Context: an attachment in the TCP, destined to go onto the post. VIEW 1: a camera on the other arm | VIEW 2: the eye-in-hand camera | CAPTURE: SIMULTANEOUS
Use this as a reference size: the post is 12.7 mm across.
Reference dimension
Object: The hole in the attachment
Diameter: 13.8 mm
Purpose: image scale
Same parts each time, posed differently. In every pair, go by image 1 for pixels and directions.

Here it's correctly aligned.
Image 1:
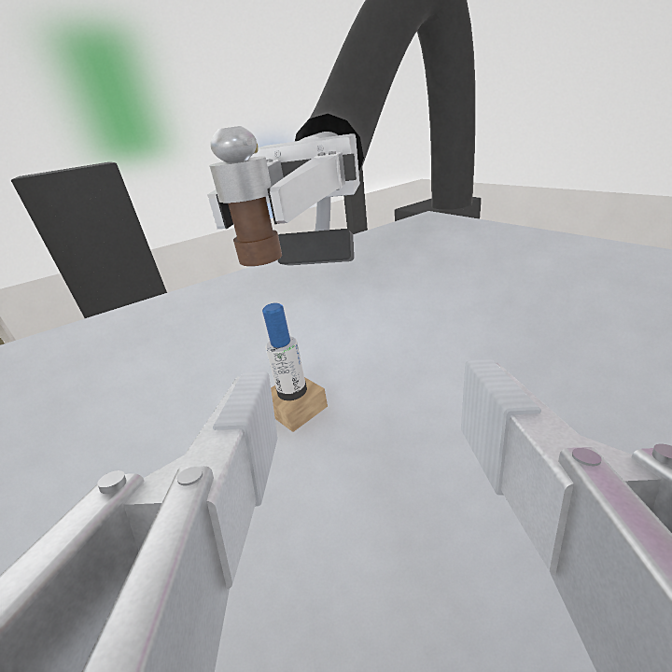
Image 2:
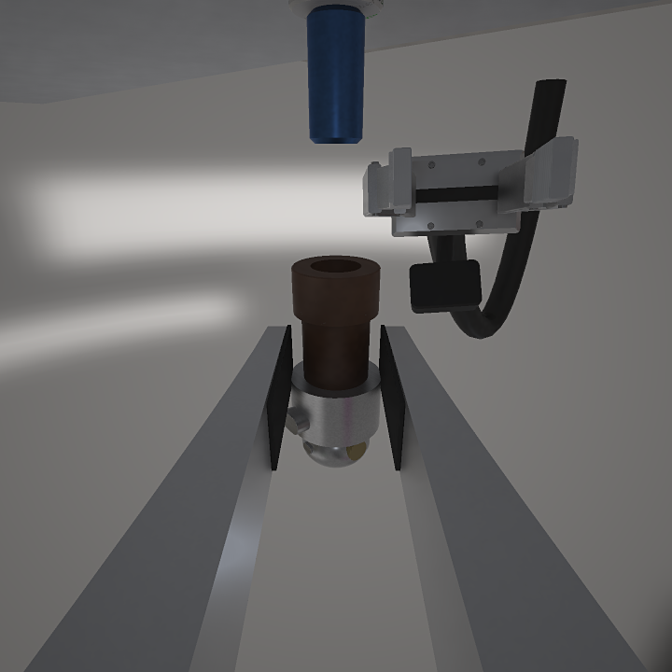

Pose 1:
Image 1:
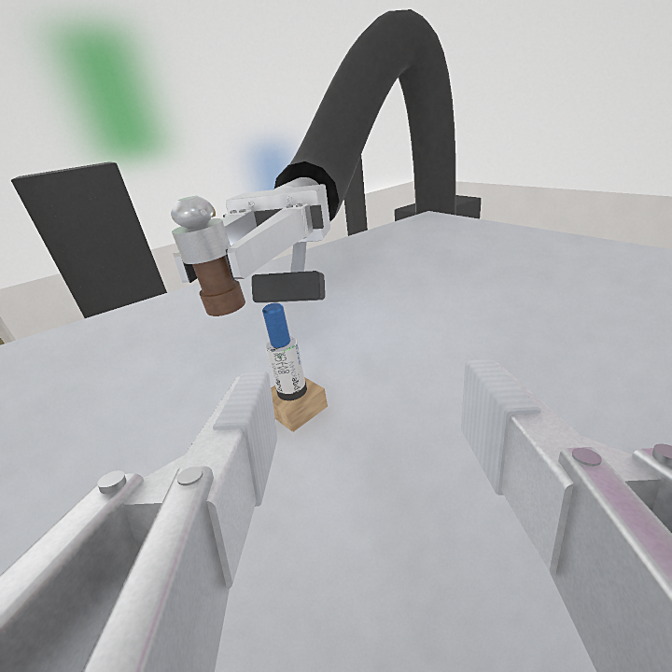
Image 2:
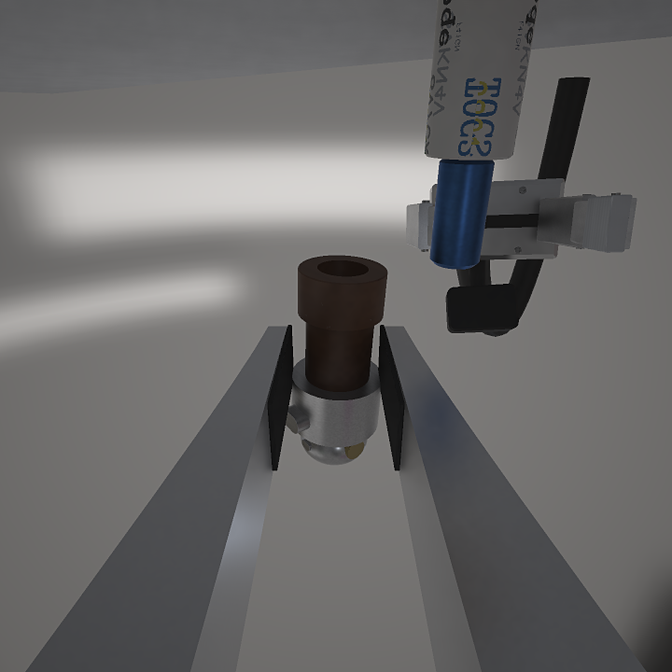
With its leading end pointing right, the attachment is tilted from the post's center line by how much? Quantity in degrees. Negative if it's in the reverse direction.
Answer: 2
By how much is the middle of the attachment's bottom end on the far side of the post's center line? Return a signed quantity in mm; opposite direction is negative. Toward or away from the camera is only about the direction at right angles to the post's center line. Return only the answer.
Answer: 12.8
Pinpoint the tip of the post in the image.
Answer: [272, 306]
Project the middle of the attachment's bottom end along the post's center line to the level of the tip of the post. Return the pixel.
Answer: [226, 309]

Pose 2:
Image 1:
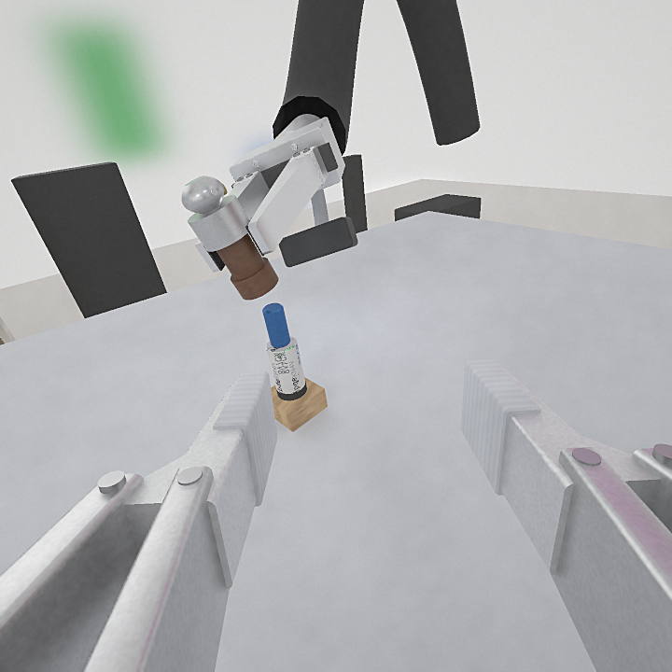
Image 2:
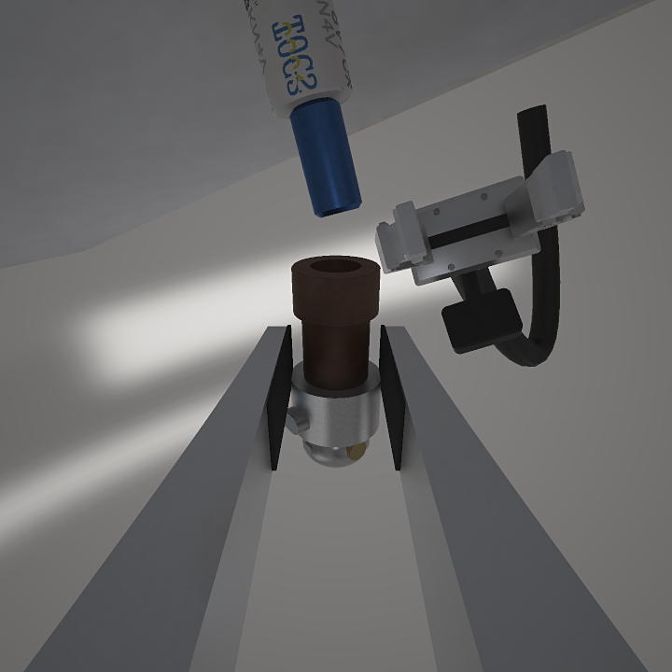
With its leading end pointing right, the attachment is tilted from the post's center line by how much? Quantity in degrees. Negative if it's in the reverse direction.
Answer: 17
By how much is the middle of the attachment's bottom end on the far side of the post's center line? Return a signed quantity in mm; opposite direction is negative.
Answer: 1.2
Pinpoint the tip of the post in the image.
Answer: [272, 306]
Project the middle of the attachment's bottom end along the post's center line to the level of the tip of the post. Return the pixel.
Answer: [265, 307]

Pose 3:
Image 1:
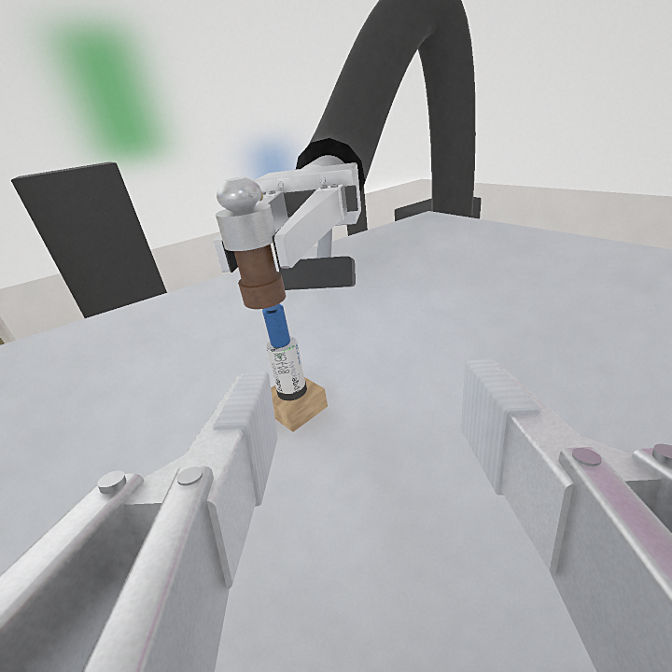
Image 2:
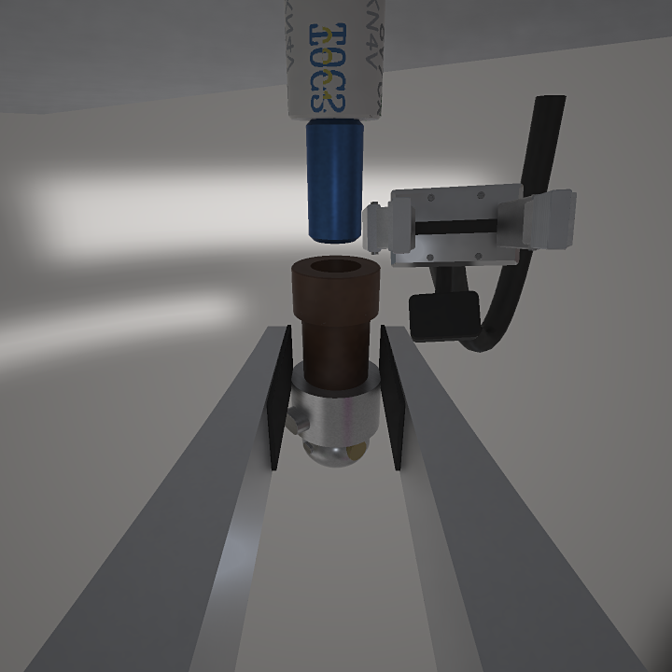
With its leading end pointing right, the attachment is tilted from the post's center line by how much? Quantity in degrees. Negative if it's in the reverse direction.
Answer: 0
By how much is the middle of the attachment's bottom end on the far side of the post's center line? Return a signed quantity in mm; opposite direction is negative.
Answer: -7.7
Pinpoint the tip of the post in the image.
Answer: [272, 306]
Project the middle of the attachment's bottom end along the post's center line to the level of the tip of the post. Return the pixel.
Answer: [268, 313]

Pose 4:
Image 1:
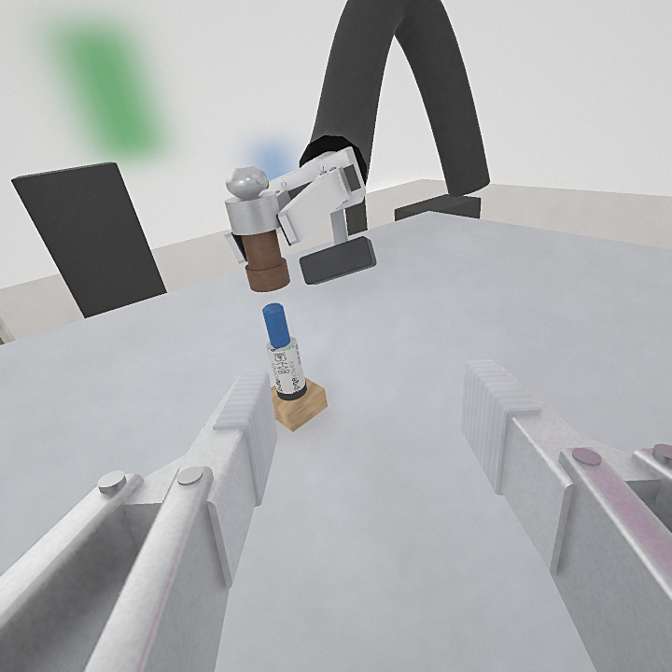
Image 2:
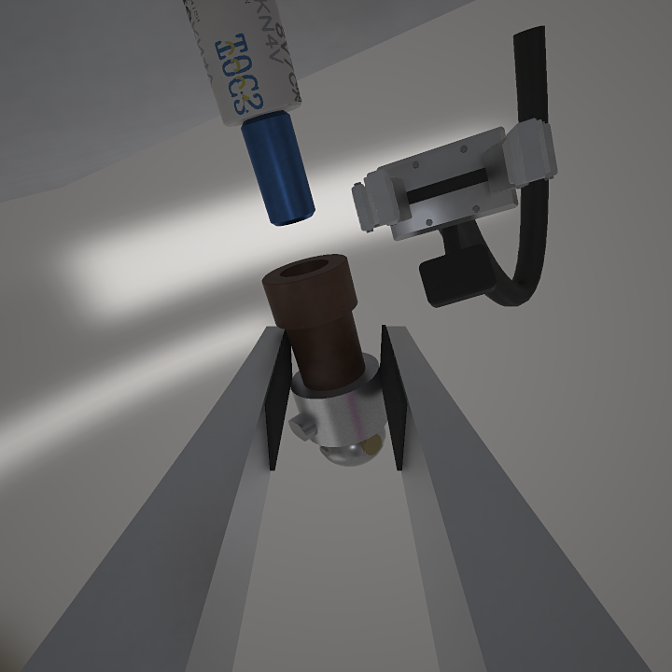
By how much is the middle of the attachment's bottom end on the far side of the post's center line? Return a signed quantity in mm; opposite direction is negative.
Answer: 5.5
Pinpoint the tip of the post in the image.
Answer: [272, 306]
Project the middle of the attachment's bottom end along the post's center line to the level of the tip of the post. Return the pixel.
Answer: [274, 302]
